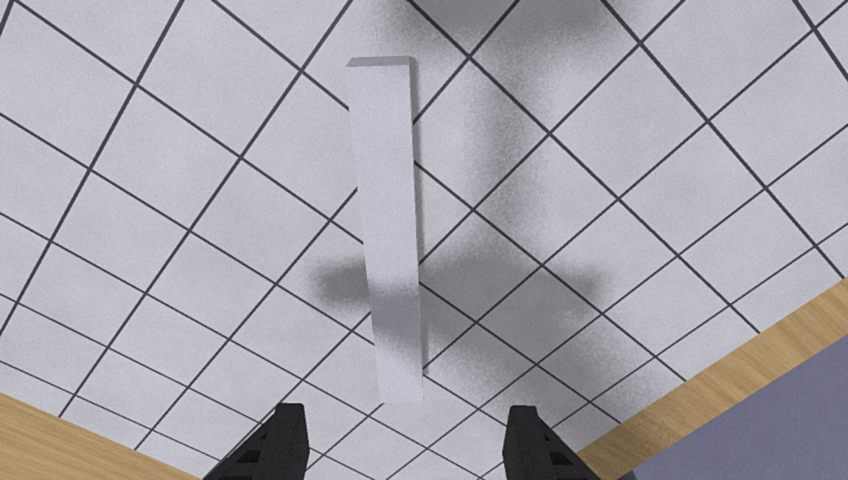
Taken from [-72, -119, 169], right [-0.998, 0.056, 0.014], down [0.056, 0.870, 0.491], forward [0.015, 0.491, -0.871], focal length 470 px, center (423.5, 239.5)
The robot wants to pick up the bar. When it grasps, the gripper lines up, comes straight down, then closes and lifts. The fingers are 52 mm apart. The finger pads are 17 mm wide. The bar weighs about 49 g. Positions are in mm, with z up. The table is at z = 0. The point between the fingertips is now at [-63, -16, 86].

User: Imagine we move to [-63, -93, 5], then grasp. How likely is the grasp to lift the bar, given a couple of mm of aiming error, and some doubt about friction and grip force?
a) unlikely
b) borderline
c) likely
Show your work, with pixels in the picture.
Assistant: Open fingertips: [317, 65] and [474, 70]
Their height above the table: 5 mm
Way in: clear.
The fingers overlap it by 15 mm from their tips.
Width at the pads: 19 mm
Once gripped, the pads press on it head-on.
Weight: about 49 g
Center of mass: [392, 254], 69 mm horizontally from the middle of where it's gripped
The pads can hold that.
Answer: c

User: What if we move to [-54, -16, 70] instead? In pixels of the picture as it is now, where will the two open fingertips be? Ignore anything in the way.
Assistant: [290, 383] and [467, 385]

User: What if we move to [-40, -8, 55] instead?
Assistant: [260, 369] and [419, 370]
